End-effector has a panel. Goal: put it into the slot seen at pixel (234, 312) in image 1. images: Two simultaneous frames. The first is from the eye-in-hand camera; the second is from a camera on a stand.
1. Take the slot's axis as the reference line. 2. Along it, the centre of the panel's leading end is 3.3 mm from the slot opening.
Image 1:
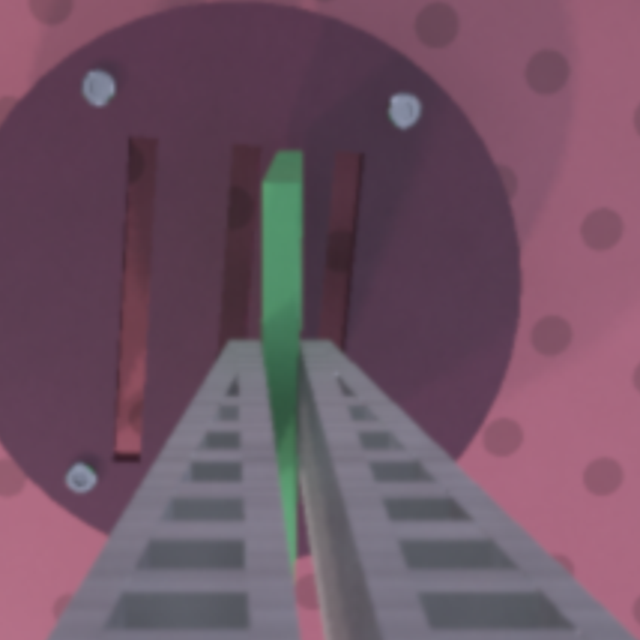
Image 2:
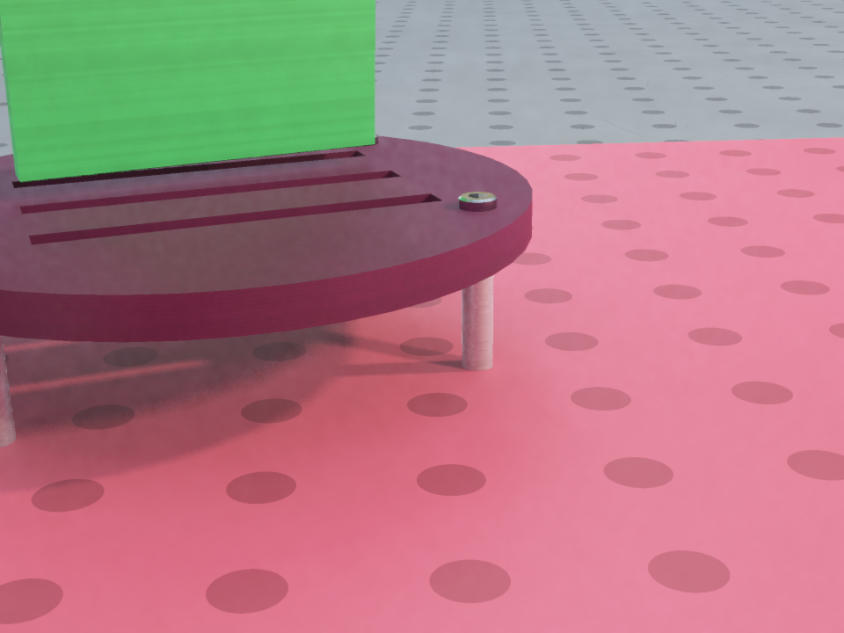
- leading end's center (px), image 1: [288, 319]
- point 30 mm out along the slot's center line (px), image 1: [236, 350]
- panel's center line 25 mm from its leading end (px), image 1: [285, 351]
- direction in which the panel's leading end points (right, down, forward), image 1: [0.08, -0.22, 0.97]
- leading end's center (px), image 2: [204, 159]
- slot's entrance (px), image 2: [218, 190]
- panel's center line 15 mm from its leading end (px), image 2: [199, 71]
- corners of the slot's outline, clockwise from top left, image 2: [19, 206], [390, 170], [401, 176], [21, 214]
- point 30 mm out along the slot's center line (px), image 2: [204, 2]
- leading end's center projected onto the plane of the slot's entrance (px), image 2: [205, 178]
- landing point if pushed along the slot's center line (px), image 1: [286, 316]

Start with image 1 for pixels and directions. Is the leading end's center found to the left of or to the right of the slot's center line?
right

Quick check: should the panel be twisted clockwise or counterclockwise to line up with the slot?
clockwise

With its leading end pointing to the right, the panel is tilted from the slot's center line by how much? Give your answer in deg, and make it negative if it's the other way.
5

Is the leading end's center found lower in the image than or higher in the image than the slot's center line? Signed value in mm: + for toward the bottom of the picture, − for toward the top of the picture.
1

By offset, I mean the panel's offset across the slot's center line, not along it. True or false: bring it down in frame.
False

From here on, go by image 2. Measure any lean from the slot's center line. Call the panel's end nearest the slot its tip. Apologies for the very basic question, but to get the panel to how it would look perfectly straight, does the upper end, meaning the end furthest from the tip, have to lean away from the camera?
Yes

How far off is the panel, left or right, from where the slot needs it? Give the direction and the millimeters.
2 mm left
